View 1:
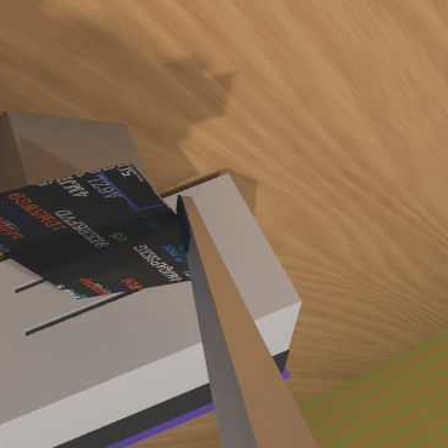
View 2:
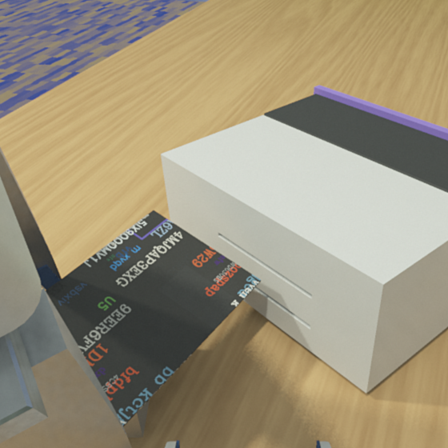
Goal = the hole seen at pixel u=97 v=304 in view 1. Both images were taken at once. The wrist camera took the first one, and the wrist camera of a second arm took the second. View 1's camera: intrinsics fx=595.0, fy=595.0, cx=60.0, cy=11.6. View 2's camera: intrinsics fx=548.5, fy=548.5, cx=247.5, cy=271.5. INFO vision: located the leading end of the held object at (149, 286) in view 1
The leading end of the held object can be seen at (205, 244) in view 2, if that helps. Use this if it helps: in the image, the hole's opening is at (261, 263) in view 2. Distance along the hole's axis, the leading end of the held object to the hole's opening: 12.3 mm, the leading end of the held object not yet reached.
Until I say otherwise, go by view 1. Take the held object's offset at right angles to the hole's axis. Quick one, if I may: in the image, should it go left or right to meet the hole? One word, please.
left
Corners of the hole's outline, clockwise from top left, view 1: (26, 330), (164, 274), (166, 279), (27, 335)
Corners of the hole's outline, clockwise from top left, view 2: (219, 233), (310, 293), (309, 297), (219, 236)
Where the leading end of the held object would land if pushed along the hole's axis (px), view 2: (229, 232)
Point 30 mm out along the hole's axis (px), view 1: (83, 274)
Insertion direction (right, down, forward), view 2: [0.76, -0.42, 0.49]
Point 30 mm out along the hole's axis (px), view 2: (200, 297)
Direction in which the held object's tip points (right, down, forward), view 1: [0.45, 0.59, 0.67]
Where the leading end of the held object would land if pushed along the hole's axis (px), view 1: (152, 298)
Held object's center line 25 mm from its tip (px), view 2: (165, 280)
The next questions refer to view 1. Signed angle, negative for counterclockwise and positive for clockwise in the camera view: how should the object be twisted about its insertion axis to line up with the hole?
-16.9°
